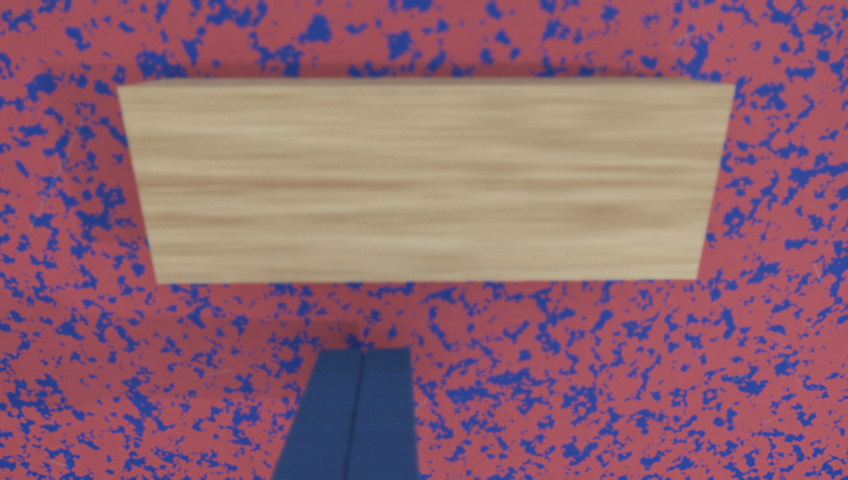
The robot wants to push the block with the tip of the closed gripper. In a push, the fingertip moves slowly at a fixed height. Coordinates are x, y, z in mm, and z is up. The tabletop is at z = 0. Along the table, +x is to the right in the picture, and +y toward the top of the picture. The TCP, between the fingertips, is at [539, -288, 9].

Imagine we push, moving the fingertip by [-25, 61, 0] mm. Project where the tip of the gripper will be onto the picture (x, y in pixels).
[174, 39]

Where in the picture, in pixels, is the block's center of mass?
[427, 177]

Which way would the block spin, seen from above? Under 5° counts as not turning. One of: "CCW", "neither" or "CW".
CW

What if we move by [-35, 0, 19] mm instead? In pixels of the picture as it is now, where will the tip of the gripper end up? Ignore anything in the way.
[124, 470]

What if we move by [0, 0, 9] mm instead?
[362, 422]
